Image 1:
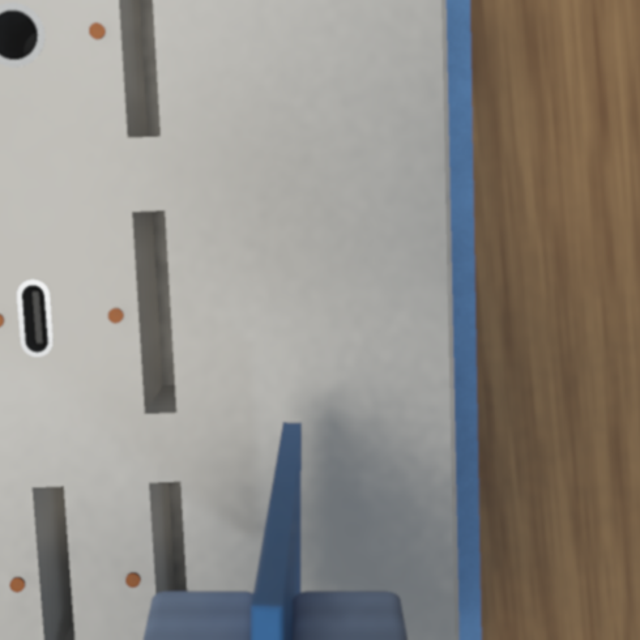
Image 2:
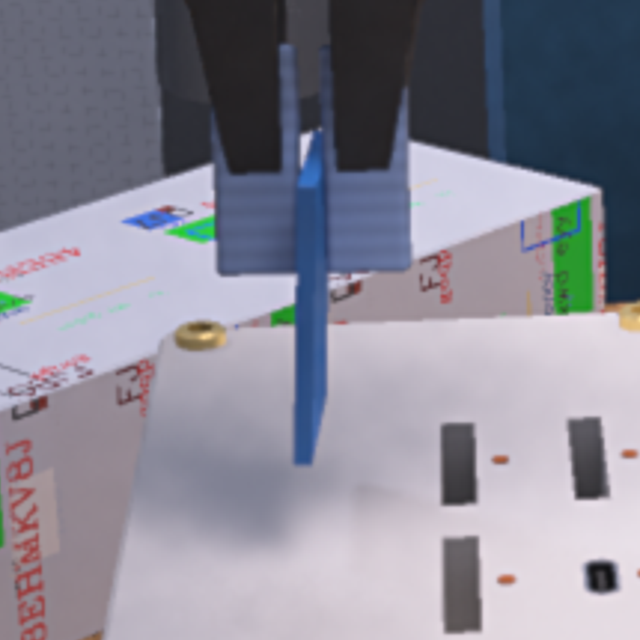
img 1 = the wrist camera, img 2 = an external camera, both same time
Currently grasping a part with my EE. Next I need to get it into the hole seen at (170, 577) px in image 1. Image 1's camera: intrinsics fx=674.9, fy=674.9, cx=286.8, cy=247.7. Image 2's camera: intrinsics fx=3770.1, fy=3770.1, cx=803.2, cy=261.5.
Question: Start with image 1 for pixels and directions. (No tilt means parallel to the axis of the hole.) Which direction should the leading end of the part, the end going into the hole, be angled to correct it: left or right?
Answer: left

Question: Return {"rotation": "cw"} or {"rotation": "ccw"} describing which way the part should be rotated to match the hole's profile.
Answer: {"rotation": "ccw"}

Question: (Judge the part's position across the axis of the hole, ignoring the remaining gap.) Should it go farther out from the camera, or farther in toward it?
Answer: Farther out from the camera, 15 mm.

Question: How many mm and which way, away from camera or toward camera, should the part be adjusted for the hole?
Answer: 15 mm away from the camera.

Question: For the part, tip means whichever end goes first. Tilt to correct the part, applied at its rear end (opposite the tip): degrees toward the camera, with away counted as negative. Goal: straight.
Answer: 3.2°

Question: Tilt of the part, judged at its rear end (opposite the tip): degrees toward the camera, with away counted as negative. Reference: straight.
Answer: -3.2°

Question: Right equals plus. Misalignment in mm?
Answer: 14 mm

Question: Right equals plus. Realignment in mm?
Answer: -14 mm
